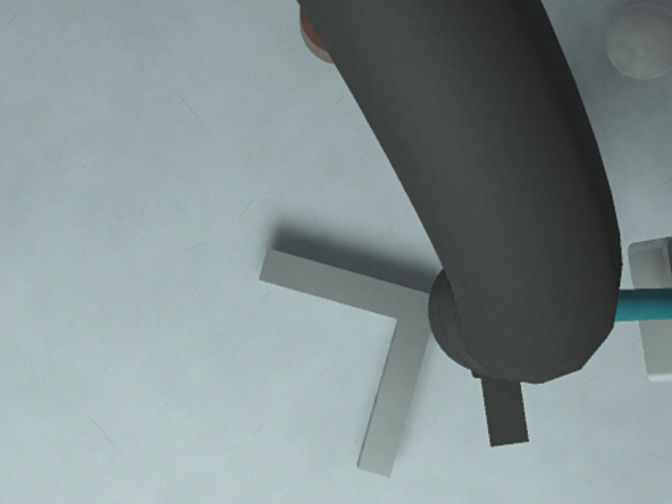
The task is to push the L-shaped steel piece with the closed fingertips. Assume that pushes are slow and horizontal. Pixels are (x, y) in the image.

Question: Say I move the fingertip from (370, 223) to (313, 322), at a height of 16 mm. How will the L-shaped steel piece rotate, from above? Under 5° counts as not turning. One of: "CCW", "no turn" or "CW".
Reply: CCW
